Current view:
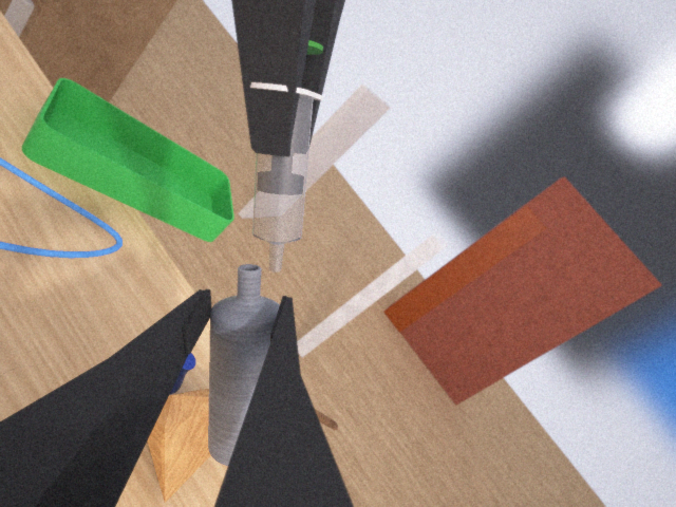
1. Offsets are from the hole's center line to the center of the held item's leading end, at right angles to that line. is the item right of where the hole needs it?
yes
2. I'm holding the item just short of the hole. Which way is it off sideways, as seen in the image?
Right.
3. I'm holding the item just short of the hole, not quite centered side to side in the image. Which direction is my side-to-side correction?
Leftward.
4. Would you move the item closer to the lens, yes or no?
No
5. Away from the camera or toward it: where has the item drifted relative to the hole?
Toward it
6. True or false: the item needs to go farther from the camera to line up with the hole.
True
